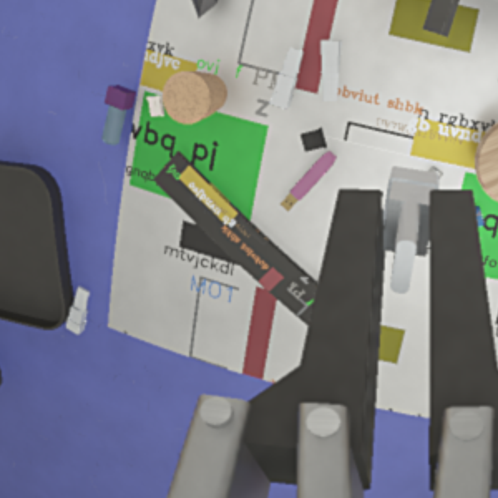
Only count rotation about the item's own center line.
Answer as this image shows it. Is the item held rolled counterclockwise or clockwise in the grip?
clockwise

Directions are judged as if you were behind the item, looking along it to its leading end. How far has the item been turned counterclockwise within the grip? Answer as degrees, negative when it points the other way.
-9

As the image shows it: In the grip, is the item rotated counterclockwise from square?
no
